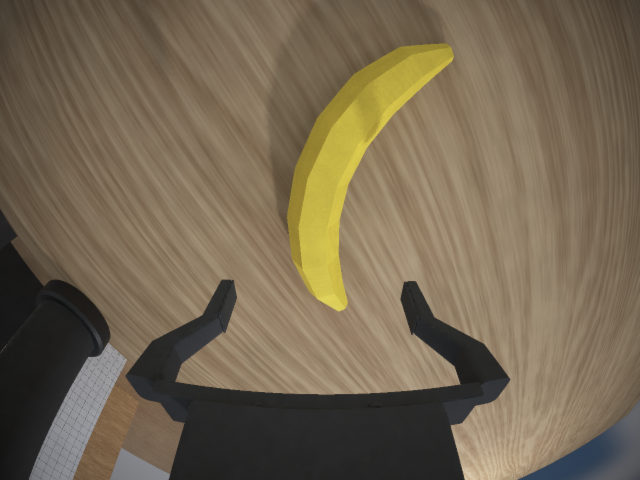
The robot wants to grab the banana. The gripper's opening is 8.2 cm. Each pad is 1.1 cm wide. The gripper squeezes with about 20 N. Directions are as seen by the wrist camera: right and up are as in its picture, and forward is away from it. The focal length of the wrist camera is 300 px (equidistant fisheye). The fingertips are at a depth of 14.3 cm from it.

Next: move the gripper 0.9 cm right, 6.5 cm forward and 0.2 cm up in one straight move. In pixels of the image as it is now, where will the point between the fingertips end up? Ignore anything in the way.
(331, 272)

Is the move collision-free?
No.

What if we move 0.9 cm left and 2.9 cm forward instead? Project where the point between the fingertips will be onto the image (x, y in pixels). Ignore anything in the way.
(303, 282)

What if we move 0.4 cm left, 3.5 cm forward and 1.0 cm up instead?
(311, 265)

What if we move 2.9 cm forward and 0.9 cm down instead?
(318, 297)

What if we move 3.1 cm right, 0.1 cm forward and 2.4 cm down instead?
(379, 335)

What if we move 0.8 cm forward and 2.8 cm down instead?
(318, 340)

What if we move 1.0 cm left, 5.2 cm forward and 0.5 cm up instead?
(303, 270)
